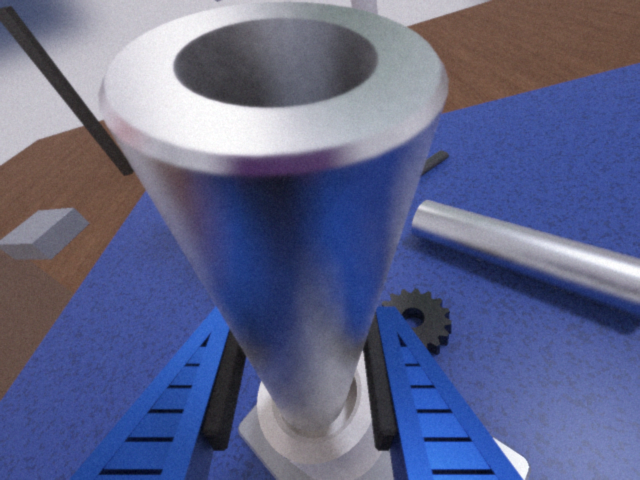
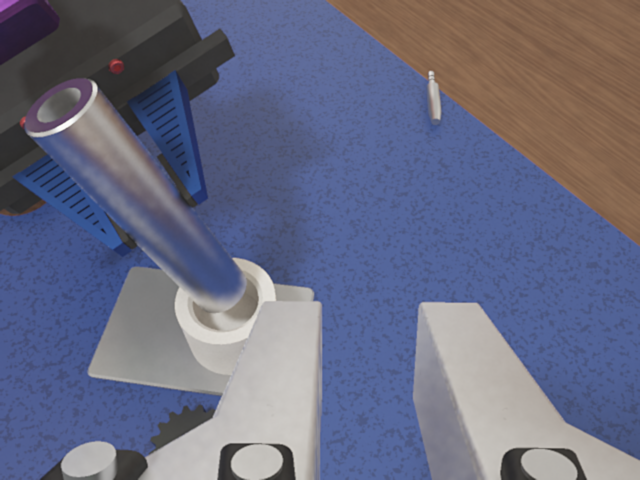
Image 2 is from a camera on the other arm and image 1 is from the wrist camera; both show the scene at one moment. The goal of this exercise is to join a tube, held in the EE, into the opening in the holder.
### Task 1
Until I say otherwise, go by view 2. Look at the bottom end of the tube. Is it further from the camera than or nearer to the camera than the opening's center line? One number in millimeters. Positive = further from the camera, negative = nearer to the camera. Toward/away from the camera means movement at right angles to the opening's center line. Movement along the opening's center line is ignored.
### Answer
1.9

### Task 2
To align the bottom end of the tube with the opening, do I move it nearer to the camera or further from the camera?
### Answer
Nearer

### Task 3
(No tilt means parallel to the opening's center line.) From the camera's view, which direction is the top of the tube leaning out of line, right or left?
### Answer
Left

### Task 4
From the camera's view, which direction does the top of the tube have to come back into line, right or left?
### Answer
Right

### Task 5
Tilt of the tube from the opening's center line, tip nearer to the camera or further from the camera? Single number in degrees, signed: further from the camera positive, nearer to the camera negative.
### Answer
-6
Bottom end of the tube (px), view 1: (311, 390)
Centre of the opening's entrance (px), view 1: (315, 389)
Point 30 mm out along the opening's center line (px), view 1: (283, 343)
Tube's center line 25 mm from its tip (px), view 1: (308, 366)
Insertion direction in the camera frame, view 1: [0.26, 0.71, 0.66]
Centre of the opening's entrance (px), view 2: (225, 298)
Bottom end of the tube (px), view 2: (221, 288)
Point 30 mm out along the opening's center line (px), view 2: (212, 254)
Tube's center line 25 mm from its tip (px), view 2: (189, 252)
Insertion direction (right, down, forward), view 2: [0.01, 0.59, 0.81]
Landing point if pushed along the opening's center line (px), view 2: (223, 295)
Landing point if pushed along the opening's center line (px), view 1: (315, 395)

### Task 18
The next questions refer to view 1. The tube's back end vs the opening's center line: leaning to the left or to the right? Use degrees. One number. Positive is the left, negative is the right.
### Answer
-15

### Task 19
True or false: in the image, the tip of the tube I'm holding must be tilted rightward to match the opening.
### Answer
True
